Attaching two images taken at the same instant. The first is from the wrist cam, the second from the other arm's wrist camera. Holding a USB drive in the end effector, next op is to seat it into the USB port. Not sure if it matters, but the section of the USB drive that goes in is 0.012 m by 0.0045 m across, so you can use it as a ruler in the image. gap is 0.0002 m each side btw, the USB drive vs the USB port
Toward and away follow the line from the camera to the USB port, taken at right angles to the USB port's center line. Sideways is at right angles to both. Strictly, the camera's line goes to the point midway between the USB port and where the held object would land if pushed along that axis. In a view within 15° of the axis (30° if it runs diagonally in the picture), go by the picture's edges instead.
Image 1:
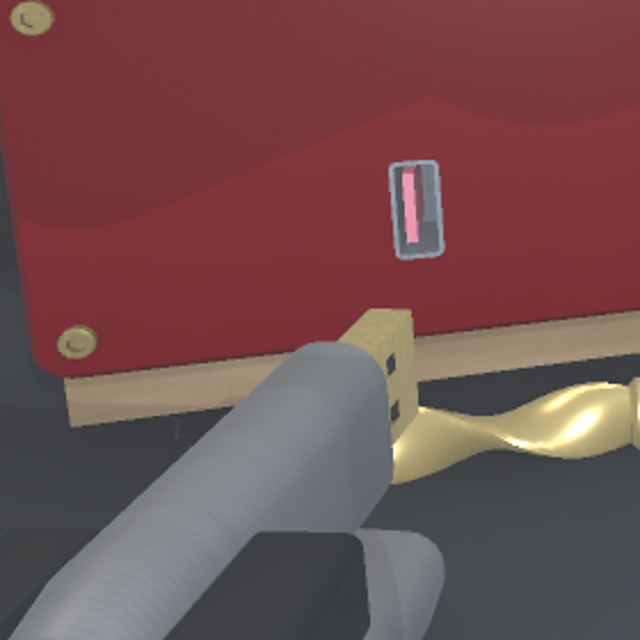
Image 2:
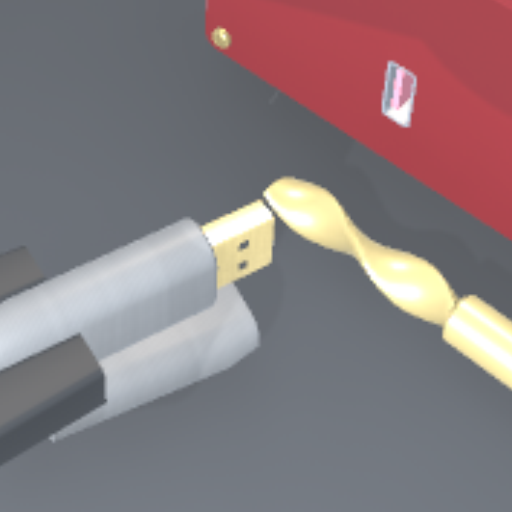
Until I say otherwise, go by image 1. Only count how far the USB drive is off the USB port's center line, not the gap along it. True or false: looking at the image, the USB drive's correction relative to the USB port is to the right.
False
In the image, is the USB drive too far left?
No
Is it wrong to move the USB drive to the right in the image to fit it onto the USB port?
Yes
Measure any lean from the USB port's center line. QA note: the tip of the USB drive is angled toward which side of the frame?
Right
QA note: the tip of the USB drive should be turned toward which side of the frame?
Left
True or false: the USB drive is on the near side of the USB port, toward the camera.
False
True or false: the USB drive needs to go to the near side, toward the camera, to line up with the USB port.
True
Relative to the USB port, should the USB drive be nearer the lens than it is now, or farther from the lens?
Nearer
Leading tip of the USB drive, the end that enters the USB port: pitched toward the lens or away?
Toward the lens
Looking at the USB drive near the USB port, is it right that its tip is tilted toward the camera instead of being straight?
Yes
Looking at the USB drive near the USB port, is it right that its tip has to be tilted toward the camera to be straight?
No
